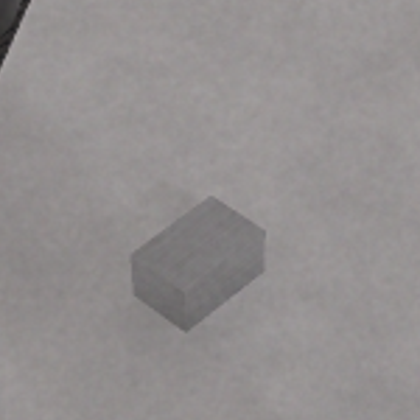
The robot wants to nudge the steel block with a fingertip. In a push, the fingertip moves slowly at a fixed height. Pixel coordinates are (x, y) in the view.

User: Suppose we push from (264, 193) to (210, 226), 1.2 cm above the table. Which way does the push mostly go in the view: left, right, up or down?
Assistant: left

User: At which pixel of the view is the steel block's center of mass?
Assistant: (198, 263)

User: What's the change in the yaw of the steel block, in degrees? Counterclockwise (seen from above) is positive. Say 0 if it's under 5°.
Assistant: 10
